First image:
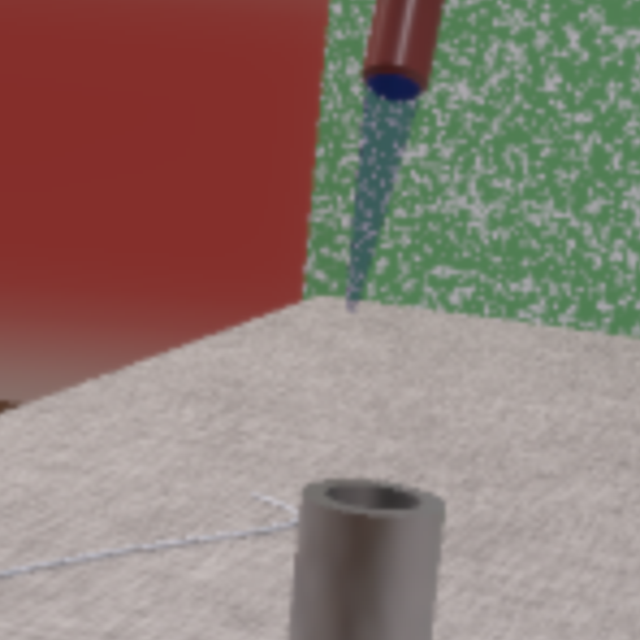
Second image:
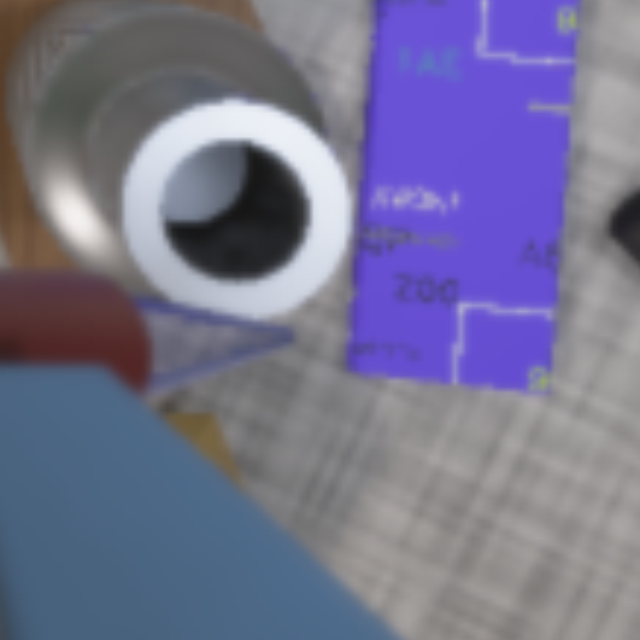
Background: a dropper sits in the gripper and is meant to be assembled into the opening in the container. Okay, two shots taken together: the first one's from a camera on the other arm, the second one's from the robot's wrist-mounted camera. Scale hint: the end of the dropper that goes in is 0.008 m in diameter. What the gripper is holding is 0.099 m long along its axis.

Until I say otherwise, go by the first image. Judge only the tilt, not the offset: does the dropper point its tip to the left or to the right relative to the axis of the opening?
Left
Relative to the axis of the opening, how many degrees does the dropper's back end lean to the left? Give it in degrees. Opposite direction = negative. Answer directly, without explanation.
-5
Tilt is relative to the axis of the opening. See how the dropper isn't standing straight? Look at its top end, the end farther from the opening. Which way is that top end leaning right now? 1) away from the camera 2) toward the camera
1
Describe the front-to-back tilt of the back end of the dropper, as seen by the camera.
Leaning away from the camera
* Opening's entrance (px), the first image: [373, 497]
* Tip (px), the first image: [350, 310]
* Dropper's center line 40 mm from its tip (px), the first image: [400, 53]
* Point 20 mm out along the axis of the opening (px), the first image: [387, 354]
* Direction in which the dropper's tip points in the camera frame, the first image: [-0.20, 0.92, -0.33]
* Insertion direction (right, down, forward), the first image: [-0.08, 0.98, 0.20]
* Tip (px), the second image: [285, 336]
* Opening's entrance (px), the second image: [234, 211]
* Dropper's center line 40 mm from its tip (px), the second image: [39, 352]
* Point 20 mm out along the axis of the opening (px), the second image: [276, 251]
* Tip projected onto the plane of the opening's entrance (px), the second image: [230, 271]
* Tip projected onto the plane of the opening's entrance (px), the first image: [333, 493]
